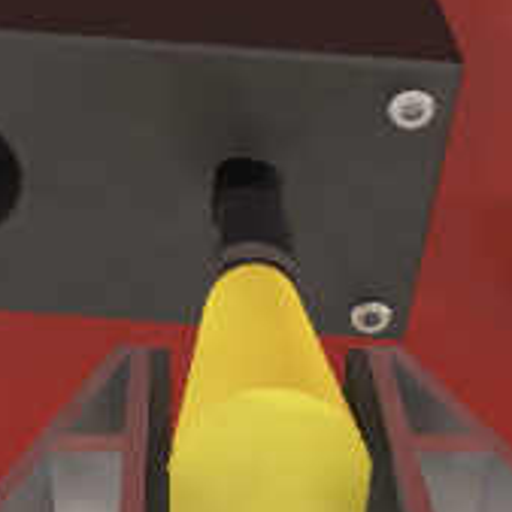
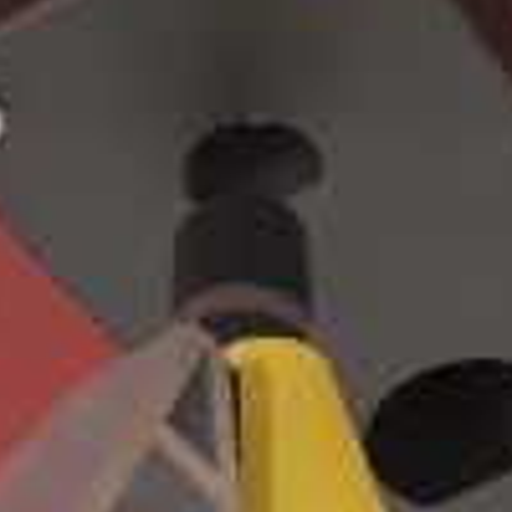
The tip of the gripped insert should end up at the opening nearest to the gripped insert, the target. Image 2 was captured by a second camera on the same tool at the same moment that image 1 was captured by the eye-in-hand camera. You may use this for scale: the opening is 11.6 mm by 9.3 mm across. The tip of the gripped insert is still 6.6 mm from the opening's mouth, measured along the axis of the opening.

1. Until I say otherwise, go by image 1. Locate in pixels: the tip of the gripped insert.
(243, 222)

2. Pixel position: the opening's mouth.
(241, 197)

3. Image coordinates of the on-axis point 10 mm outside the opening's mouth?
(242, 250)

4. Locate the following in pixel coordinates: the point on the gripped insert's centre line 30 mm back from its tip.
(261, 427)

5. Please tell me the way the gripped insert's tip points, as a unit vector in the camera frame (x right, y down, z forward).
[0.00, -0.45, 0.89]

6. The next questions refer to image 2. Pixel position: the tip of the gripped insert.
(242, 241)

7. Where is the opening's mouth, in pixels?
(254, 176)

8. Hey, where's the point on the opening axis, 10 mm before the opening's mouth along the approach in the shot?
(258, 265)

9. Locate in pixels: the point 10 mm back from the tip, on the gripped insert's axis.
(241, 336)

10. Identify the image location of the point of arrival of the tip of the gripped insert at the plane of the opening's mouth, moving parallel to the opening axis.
(239, 183)

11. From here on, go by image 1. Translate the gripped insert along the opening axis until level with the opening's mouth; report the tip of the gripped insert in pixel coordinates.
(242, 188)

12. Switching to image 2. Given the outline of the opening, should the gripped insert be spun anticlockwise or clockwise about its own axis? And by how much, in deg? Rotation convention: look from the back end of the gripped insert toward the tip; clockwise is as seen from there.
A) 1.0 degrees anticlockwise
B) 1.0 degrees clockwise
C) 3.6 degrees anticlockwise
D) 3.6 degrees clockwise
D

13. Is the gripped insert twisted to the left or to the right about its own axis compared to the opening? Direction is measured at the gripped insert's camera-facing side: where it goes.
Left

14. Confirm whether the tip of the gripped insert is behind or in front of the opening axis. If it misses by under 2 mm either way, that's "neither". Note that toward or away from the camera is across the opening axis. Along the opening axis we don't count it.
neither

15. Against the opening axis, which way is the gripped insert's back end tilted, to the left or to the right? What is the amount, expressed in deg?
Left, 2.1 degrees

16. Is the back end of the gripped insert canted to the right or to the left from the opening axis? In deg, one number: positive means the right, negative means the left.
-2.1

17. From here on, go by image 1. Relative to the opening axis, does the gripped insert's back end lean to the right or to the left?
Right

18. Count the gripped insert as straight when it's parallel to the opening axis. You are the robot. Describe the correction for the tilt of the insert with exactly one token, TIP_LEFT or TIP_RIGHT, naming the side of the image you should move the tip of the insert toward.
TIP_RIGHT
